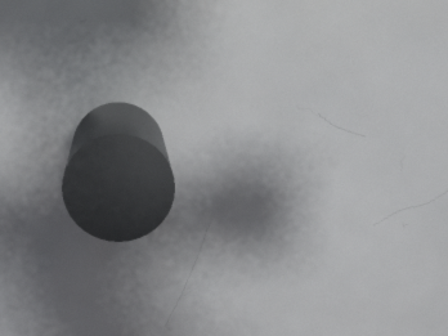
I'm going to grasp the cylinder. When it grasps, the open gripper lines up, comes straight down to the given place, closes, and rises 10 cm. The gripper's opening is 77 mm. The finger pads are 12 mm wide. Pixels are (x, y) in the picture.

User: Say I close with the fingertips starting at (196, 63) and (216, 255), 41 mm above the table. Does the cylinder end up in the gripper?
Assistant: No
